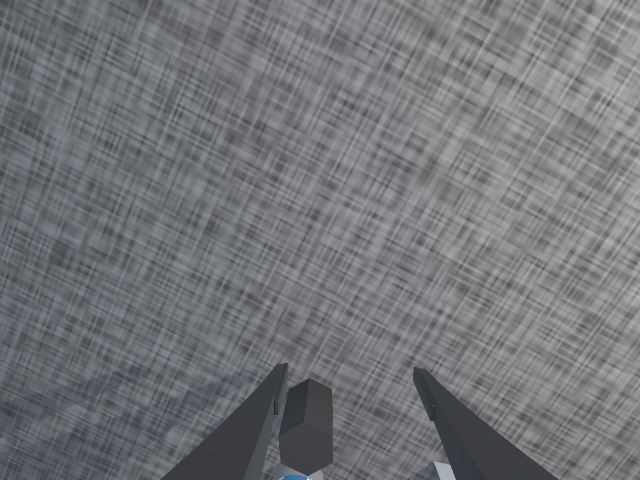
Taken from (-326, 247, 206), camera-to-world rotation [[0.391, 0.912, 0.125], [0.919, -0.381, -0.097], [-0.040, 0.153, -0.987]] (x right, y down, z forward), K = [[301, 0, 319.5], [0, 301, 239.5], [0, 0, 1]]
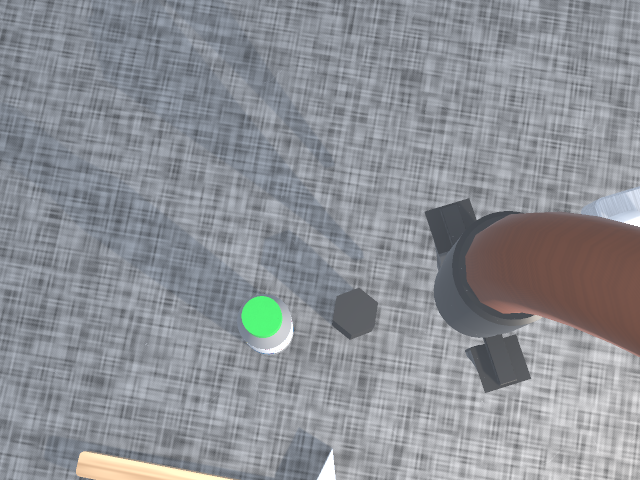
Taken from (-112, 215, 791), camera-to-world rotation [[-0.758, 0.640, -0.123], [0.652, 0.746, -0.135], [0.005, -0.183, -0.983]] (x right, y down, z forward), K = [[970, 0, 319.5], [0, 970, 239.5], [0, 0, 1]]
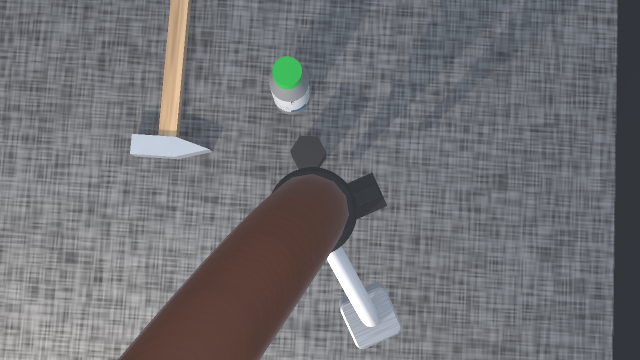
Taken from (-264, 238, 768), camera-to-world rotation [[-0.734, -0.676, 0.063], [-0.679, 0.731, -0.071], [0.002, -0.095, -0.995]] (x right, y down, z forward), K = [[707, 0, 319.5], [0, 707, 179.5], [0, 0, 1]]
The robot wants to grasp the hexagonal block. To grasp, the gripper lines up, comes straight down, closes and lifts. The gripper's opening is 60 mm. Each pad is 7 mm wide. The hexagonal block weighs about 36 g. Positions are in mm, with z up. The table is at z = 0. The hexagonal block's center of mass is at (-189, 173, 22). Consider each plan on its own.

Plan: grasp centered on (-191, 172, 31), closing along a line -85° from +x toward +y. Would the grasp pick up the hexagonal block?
Yes

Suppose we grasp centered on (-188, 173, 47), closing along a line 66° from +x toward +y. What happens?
The fingers miss it, and close on air.

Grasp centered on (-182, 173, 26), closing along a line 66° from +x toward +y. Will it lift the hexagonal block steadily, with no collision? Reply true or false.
true

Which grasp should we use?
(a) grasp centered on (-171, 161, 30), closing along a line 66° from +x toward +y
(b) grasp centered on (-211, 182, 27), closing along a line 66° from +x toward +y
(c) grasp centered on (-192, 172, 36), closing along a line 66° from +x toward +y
(c)

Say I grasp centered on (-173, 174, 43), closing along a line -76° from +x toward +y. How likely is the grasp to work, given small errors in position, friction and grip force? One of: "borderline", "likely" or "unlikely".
borderline

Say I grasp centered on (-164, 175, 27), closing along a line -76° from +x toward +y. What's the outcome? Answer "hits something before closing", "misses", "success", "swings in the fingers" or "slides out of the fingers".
hits something before closing
